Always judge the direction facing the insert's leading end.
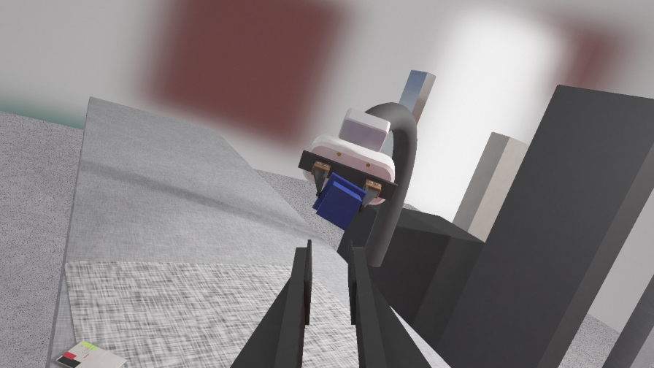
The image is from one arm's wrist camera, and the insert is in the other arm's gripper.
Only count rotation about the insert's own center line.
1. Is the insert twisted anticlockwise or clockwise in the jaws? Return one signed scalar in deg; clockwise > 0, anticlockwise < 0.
10
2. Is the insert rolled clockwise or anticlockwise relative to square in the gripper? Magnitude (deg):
clockwise, 10 degrees
